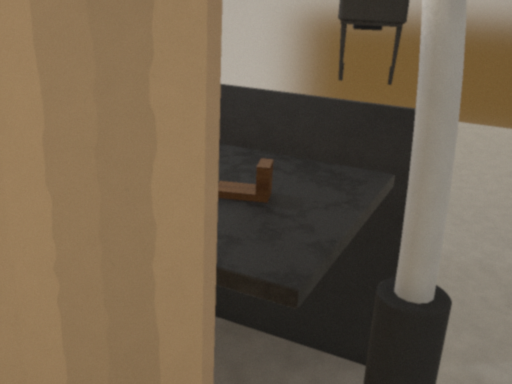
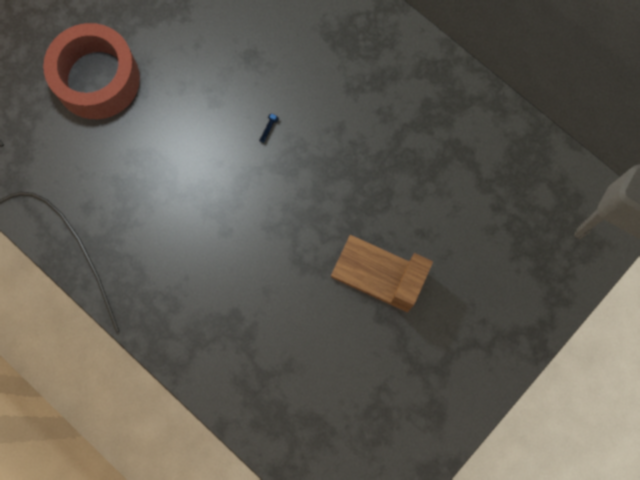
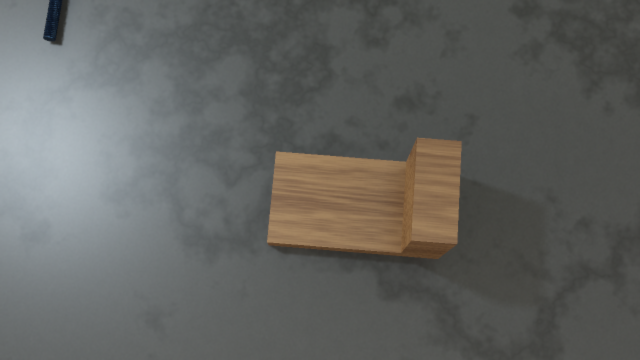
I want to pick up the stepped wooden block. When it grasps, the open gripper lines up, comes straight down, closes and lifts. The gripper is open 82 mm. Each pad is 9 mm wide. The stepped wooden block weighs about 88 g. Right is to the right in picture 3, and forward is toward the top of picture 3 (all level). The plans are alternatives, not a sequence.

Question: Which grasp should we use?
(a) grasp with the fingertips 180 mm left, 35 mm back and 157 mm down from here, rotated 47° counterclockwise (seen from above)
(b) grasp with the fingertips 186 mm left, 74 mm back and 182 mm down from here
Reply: (b)

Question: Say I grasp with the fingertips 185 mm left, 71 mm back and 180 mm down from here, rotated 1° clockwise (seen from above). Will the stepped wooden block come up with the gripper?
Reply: Yes

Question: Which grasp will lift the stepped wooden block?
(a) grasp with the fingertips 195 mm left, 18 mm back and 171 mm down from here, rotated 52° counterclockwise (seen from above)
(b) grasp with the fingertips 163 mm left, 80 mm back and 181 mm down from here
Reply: (b)

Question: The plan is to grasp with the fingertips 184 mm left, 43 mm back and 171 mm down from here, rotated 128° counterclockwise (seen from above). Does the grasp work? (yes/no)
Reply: no

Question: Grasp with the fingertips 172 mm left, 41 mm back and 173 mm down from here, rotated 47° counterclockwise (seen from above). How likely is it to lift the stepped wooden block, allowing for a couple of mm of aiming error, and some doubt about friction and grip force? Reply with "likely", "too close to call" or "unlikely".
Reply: too close to call

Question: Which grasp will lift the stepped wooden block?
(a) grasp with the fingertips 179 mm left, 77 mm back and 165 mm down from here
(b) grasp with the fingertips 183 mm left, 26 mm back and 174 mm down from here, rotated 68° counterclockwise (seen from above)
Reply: (a)

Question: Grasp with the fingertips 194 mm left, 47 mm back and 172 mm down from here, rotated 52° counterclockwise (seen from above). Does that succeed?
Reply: No.

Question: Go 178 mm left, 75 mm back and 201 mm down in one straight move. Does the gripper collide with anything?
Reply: Yes.

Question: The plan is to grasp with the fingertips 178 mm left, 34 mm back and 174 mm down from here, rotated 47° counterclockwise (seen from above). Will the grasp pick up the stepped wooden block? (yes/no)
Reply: no

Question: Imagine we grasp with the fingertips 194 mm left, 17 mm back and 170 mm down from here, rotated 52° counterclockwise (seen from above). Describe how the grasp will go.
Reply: The fingers miss it, and close on air.
